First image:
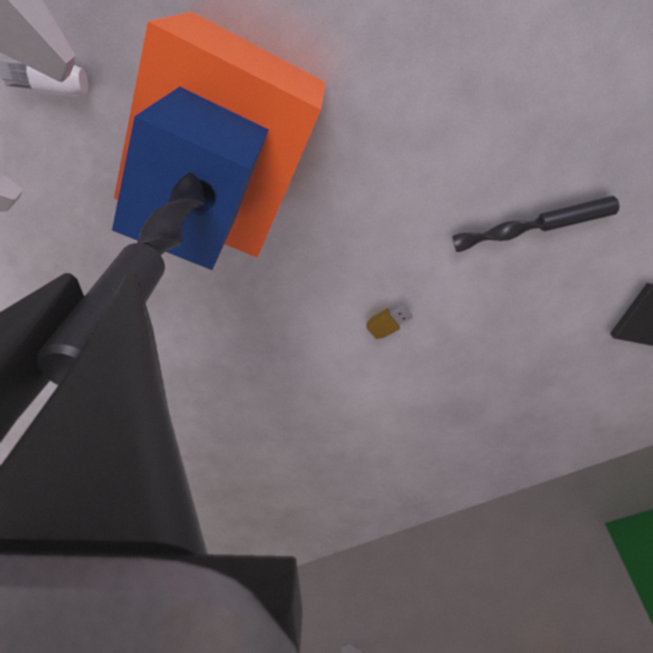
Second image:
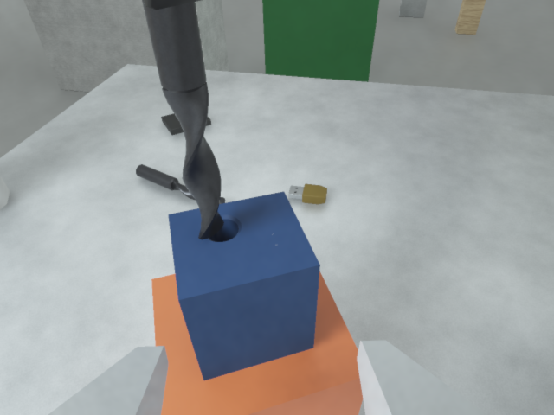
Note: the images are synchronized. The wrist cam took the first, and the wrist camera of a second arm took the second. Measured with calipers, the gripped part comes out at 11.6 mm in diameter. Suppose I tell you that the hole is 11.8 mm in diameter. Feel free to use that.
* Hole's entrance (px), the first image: [198, 197]
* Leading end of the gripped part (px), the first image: [195, 188]
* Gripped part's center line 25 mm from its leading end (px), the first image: [174, 217]
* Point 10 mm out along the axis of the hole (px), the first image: [191, 208]
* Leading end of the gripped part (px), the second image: [211, 229]
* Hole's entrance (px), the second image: [221, 227]
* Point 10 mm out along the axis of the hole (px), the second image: [218, 206]
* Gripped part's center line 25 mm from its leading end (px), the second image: [200, 171]
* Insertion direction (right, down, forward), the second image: [0.00, 0.76, 0.65]
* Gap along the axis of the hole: 0.18 cm
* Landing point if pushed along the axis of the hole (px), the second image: [212, 233]
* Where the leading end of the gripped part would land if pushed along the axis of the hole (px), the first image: [196, 186]

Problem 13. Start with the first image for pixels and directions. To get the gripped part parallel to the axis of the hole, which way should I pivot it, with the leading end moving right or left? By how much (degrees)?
0 degrees

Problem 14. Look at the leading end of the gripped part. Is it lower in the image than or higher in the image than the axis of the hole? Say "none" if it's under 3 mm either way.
Higher

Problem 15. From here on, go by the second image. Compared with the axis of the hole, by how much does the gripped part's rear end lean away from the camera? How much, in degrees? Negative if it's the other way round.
0
